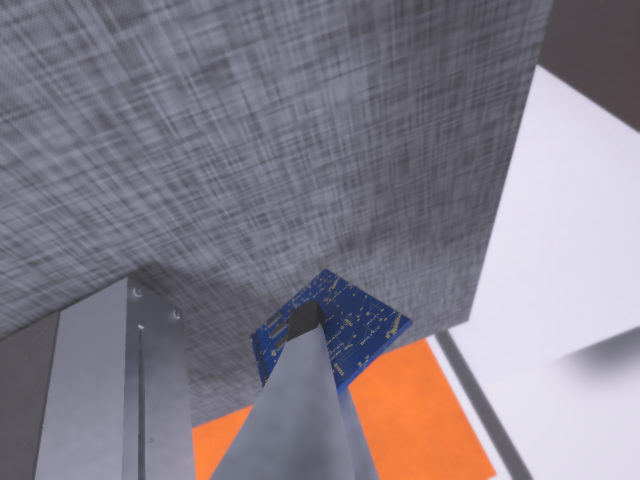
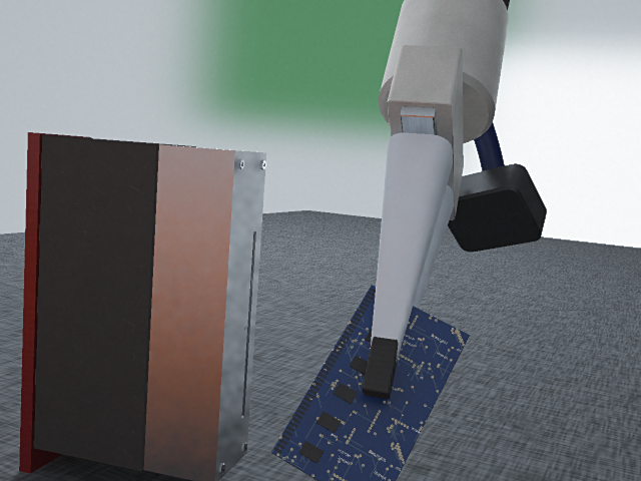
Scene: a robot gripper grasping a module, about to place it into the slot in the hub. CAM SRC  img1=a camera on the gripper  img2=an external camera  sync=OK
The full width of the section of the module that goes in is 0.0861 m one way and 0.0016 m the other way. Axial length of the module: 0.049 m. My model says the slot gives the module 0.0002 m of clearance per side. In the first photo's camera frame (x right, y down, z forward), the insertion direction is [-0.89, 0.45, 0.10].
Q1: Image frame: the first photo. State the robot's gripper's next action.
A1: Tilt the module's back end 18° toward the bottom of the picture and 10° toward the viewer, pivoting on its leading end. Roll it 38° anticlockwise, as seen from its back end. Move the module 2.2 mm toward the bottom of the picture and 15.6 mm toward the viewer. Then push it straight in.

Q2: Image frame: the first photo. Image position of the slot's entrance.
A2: (141, 439)

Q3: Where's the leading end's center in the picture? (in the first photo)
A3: (260, 376)

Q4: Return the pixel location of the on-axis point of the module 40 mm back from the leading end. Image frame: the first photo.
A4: (340, 302)

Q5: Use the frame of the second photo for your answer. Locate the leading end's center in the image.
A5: (324, 363)

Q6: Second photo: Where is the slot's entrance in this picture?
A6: (248, 325)

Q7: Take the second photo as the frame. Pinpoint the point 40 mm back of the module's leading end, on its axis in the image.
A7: (407, 410)

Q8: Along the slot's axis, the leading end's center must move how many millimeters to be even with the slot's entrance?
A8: 40.5 mm

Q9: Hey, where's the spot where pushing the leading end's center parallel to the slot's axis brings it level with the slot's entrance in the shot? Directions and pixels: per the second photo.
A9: (236, 350)

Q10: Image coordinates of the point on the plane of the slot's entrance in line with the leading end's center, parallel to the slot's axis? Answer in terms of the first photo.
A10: (167, 420)

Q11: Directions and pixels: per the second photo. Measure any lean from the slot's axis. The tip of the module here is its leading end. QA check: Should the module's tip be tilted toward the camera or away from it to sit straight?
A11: The tip should be tilted 4° away from the camera.

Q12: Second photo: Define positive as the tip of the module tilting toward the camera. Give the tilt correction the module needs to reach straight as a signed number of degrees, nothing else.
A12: -4
